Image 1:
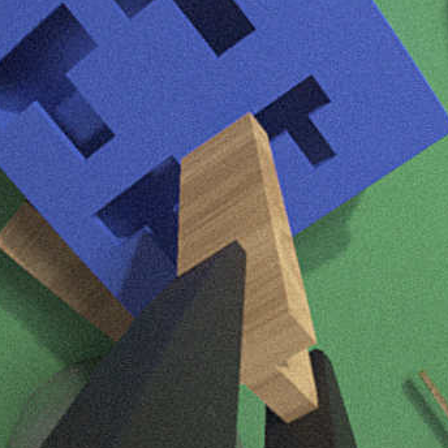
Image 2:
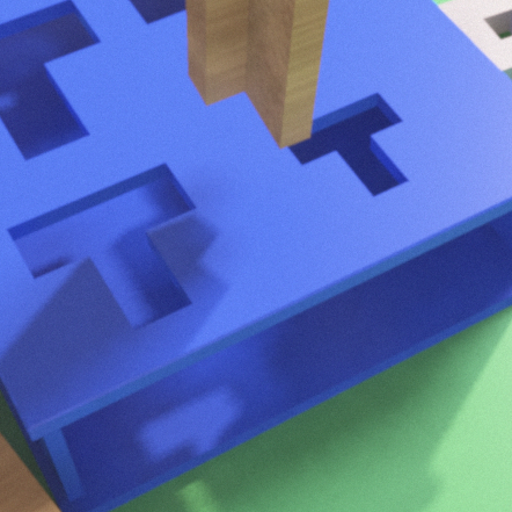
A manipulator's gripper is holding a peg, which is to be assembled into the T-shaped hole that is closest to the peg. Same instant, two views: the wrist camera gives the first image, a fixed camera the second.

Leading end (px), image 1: x=239, y=165
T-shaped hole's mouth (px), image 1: x=301, y=130
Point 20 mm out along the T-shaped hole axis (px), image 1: x=305, y=152
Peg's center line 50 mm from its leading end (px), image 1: x=257, y=293
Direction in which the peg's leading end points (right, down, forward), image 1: [-0.07, -0.56, 0.83]
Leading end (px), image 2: x=267, y=98
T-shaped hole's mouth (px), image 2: x=359, y=150
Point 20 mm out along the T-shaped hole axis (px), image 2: x=362, y=67
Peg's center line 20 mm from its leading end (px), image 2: x=273, y=20
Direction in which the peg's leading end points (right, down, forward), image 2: [-0.09, 0.43, 0.90]
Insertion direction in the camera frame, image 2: [0.00, 0.57, 0.82]
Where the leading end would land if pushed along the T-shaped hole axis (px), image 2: x=270, y=162
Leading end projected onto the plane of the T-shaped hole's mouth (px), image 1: x=242, y=147

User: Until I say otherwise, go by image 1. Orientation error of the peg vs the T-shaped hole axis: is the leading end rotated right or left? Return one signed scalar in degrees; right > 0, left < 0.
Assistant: -6

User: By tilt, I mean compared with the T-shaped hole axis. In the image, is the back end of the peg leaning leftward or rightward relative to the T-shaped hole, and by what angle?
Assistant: Rightward, 6°

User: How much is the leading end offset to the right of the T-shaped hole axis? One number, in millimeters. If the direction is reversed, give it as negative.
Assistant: -15.8

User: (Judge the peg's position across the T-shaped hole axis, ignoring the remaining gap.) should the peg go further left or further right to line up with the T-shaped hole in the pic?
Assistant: further right

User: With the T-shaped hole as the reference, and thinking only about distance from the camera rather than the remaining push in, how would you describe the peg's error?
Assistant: Further from the camera than the target

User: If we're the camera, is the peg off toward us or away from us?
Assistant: away from us

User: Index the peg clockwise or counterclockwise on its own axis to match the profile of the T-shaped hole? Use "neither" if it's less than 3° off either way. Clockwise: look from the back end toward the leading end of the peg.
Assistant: neither

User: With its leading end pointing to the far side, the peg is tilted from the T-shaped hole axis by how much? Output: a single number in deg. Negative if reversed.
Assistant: -9

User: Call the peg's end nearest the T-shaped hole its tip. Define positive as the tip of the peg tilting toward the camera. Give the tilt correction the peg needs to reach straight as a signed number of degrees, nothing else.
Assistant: -9
